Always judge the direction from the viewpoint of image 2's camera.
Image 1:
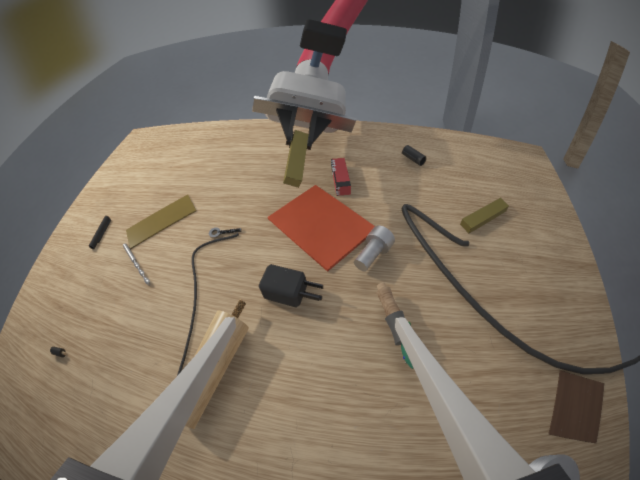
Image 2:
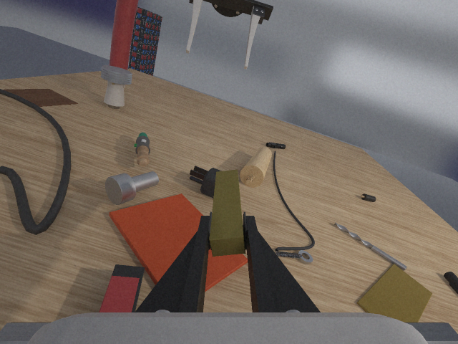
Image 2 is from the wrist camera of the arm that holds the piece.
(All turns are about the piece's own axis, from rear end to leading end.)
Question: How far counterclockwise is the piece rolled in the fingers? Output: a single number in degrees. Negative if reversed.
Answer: 7

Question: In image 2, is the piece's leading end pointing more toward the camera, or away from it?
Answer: away

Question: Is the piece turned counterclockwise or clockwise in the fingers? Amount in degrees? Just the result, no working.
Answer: counterclockwise, 7°
